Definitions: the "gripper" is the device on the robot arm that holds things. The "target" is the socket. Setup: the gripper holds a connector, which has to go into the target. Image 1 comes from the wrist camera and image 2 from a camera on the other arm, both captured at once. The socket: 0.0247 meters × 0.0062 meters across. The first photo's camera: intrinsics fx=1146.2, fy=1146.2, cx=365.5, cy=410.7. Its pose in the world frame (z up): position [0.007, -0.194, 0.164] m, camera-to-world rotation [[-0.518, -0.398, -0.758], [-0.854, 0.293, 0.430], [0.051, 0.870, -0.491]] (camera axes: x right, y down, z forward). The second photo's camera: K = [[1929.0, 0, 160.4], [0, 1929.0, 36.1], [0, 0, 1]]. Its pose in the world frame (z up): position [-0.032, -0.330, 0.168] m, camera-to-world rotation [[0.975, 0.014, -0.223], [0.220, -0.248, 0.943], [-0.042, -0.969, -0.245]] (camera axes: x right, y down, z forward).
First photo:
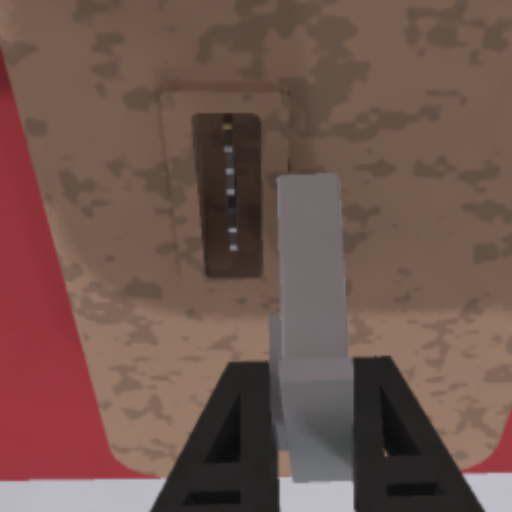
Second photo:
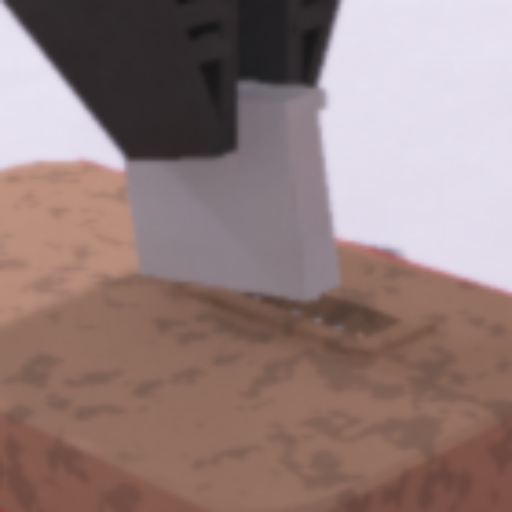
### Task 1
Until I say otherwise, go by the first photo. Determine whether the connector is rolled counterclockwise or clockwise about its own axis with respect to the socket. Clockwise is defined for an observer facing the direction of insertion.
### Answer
counterclockwise
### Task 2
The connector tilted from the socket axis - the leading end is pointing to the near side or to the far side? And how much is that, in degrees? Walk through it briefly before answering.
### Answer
Leading end at [311, 241]
20 mm back along its center line: [319, 433]
If it were straight, that would be at [317, 421]
The difference has a component of 13.7 px to the far side
At about 5.37 px/mm, that's 13.7 / 5.37 = 2.6 mm
Its rear end leans asin(2.6 / 20) = 7° that way, so its leading end points to the near side
So: near side, 7 degrees
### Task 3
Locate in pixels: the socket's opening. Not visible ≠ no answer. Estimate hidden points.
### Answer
[230, 203]
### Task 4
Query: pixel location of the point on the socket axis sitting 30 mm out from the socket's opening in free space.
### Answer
[227, 479]
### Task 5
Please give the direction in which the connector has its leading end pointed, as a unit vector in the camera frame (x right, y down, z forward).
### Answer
[-0.05, -0.93, 0.38]
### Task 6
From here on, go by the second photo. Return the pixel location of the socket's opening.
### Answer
[297, 298]
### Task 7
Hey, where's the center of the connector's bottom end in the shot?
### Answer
[237, 281]
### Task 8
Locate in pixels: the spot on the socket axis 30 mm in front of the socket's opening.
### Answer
[289, 24]
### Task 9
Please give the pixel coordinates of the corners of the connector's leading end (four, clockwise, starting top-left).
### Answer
[138, 277], [173, 262], [343, 286], [307, 303]
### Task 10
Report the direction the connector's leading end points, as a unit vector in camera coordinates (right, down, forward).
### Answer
[0.14, 0.98, 0.16]
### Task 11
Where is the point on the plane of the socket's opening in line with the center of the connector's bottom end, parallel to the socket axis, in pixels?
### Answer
[238, 317]
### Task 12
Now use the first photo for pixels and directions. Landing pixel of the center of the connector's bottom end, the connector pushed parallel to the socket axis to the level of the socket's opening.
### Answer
[310, 209]
